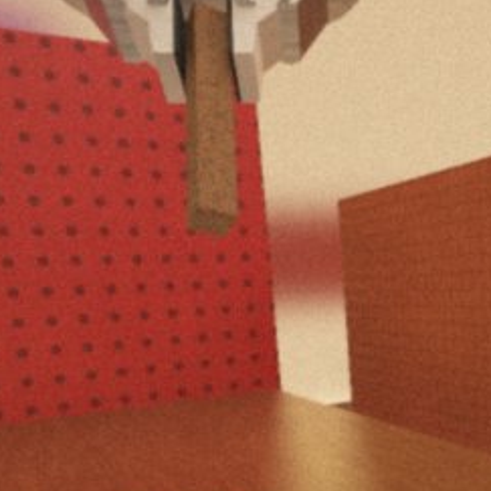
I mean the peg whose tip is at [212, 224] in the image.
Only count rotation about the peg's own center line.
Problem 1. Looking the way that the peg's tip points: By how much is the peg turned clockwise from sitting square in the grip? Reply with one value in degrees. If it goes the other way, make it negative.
-28
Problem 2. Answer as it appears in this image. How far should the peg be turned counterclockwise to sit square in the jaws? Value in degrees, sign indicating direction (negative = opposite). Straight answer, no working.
+28
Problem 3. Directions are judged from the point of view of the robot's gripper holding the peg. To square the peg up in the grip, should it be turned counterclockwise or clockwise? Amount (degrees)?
Clockwise, 28 degrees
